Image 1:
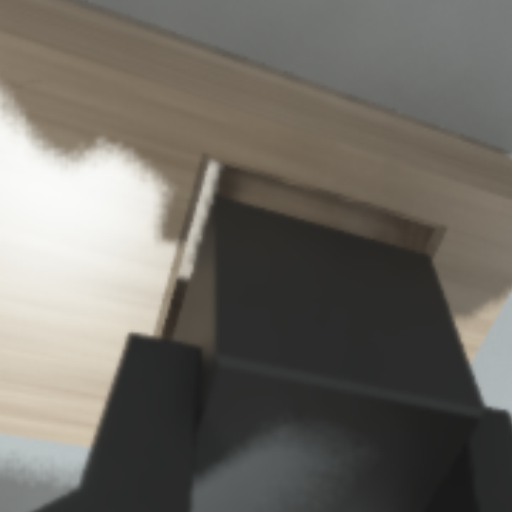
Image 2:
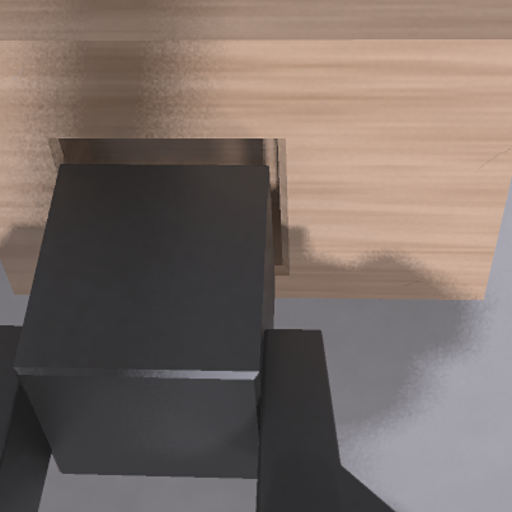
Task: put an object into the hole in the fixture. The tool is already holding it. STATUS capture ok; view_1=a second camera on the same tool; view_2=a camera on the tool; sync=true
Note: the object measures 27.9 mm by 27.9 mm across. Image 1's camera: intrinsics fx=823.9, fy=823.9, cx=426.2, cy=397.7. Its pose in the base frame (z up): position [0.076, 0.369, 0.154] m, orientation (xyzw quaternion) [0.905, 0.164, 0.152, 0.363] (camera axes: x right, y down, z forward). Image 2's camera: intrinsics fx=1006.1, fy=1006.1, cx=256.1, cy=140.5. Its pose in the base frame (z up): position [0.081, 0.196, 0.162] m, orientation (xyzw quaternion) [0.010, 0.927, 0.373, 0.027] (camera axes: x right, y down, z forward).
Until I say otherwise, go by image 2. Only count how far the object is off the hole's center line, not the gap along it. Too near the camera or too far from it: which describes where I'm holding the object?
Too near the camera.
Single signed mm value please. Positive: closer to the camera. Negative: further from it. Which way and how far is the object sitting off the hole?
0.8
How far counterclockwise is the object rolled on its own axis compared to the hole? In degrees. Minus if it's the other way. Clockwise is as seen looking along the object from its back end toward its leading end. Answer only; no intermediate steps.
0
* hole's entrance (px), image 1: (293, 296)
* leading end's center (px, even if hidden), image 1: (293, 313)
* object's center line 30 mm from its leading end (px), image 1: (313, 477)
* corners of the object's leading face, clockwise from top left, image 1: (218, 198), (422, 255), (352, 404), (168, 369)
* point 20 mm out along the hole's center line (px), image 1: (305, 392)
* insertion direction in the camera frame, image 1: [-0.19, -0.65, 0.73]
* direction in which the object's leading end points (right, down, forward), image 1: [-0.19, -0.65, 0.73]
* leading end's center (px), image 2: (175, 224)
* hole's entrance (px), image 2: (177, 212)
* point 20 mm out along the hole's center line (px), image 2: (163, 332)
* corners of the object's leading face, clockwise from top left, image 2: (66, 163), (264, 165), (271, 278), (97, 276)
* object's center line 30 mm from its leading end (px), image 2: (151, 420)
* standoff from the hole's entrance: 2.9 mm
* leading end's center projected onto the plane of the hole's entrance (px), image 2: (177, 208)
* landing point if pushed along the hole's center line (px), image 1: (291, 301)
